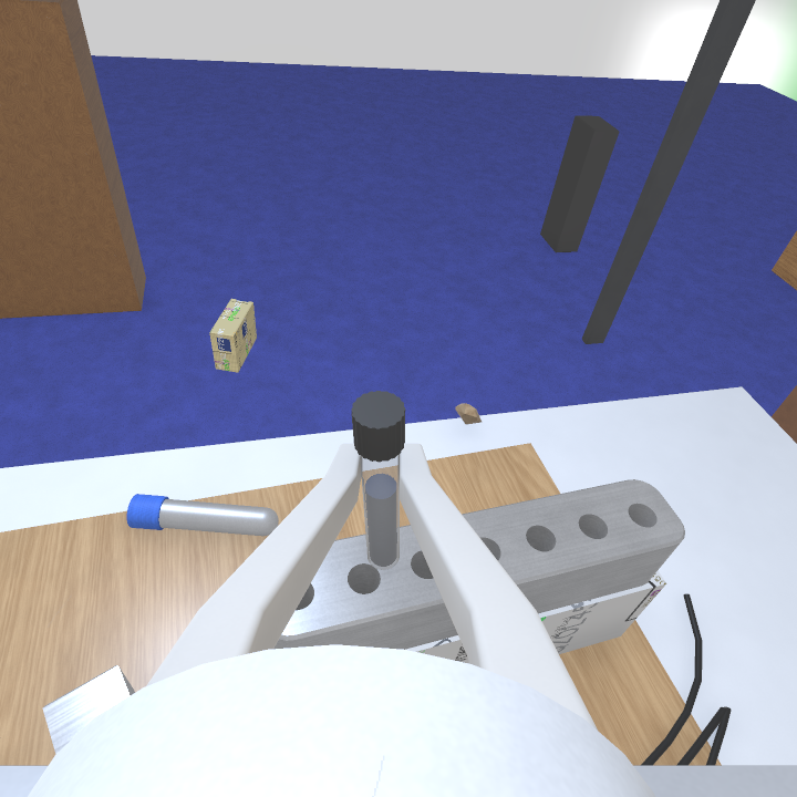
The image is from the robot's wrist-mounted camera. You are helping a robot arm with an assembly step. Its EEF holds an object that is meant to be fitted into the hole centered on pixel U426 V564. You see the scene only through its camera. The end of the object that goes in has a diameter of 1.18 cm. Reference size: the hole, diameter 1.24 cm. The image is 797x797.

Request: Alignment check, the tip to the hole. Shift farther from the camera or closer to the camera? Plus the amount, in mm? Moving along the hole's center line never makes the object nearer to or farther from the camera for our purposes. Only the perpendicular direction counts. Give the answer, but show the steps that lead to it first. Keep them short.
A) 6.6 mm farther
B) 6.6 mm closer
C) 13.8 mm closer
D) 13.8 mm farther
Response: Tip at (383, 556), hole at (426, 564)
Gap along the axis ≈ 9.7 mm
Pushed straight in, it lands at (381, 570)
Its miss has a component of 15.5 px closer to the camera
Scale that way ≈ 2.36 px/mm
Offset = 15.5 / 2.36 = 6.6 mm
So: A
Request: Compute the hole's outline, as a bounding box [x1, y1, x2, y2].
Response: [410, 550, 442, 579]
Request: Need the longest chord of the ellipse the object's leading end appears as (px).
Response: 29 px
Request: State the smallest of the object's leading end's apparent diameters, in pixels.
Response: 26 px
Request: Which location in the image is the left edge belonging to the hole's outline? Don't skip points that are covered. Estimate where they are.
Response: (411, 560)
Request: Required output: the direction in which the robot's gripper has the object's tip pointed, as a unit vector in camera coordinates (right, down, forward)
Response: [0.00, 0.72, 0.69]
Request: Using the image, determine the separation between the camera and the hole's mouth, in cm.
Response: 22.6 cm
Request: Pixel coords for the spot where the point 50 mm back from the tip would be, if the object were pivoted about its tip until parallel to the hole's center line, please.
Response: (396, 471)
